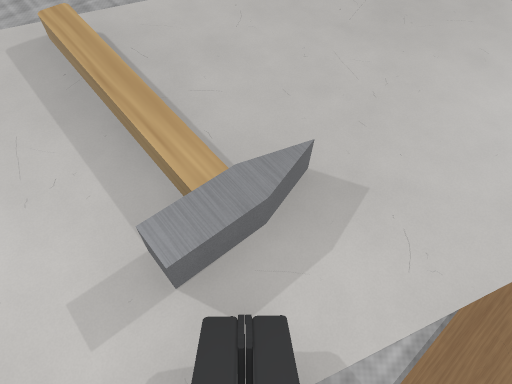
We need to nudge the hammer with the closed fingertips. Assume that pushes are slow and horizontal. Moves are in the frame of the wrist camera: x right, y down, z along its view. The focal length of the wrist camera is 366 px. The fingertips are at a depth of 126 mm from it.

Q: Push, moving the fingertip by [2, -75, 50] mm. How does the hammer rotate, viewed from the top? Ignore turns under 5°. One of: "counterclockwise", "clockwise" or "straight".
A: counterclockwise

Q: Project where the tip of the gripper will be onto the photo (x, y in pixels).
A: [252, 139]

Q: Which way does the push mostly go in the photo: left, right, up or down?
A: up

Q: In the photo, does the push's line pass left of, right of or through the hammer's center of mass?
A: Right of it
